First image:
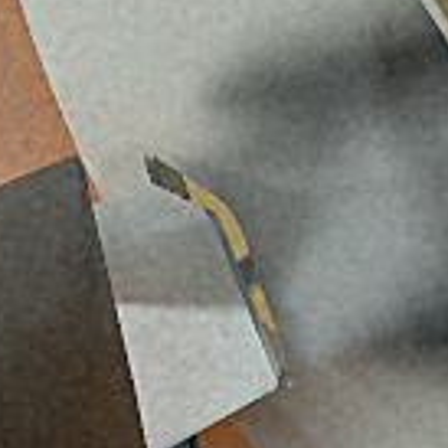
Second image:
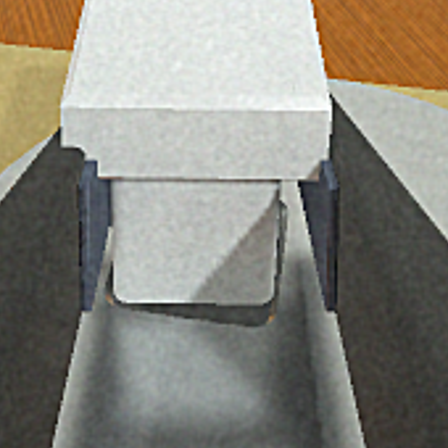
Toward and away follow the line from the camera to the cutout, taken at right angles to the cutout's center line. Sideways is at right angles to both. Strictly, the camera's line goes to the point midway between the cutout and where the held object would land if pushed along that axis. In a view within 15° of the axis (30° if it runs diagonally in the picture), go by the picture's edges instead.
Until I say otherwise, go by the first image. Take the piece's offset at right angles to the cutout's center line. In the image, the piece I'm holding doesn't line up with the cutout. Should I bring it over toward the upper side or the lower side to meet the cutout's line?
upper
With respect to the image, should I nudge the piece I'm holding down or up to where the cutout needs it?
up
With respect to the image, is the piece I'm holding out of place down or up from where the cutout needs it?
down
